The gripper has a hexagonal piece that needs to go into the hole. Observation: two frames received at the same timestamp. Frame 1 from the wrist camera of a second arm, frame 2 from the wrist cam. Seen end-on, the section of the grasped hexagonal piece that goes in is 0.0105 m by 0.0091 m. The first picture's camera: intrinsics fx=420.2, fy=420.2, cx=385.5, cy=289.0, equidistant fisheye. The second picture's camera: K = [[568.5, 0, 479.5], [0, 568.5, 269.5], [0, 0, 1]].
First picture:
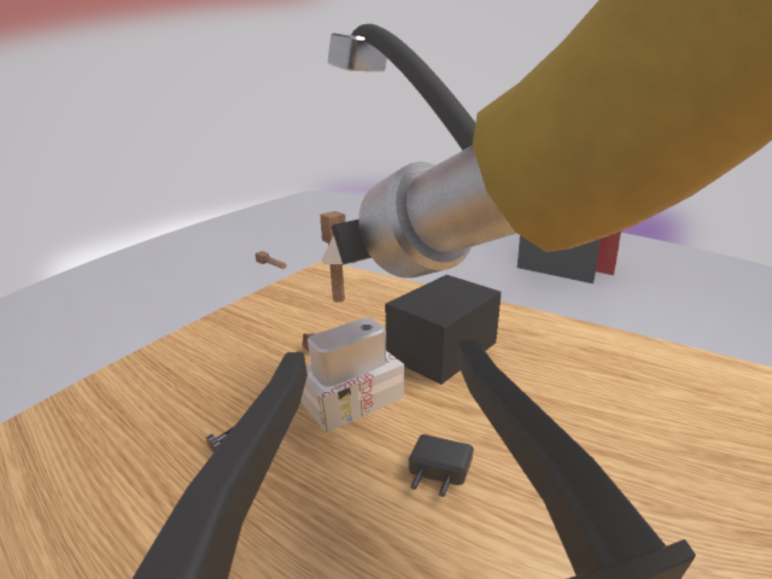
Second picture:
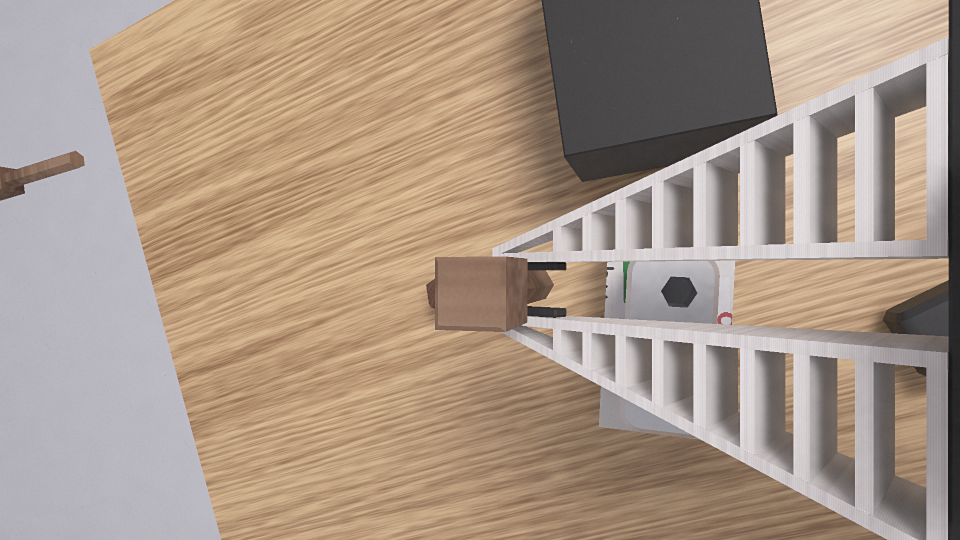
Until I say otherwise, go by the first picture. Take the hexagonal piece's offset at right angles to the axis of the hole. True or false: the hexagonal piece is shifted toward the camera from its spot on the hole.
False

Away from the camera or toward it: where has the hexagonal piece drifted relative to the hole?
Away from it

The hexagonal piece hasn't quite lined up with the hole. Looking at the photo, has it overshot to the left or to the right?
It has overshot to the left.

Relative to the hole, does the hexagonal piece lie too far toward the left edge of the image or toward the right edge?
It lies too far toward the left edge.

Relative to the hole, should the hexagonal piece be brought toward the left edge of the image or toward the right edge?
It should be brought toward the right edge.

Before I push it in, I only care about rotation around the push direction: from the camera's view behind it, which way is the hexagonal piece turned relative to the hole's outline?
Counterclockwise
